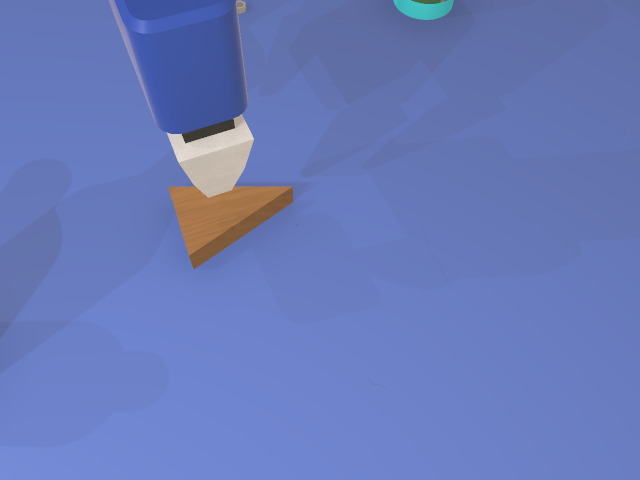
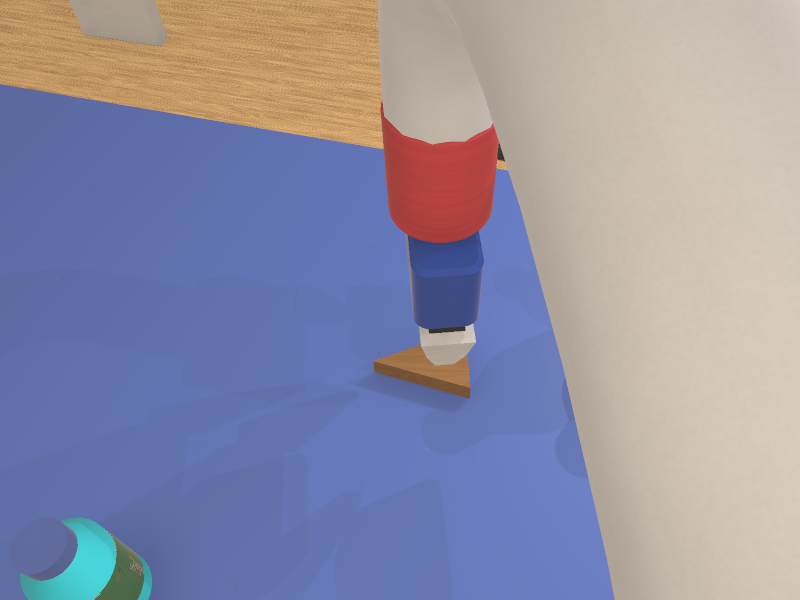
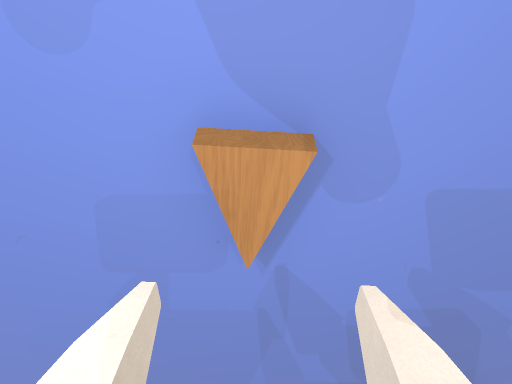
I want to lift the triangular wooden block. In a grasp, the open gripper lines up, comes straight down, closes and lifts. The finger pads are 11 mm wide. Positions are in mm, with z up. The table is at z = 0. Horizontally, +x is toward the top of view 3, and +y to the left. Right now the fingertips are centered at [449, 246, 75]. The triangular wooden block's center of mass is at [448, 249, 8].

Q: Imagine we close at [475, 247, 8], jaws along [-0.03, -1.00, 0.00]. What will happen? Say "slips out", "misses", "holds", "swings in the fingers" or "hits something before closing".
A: holds
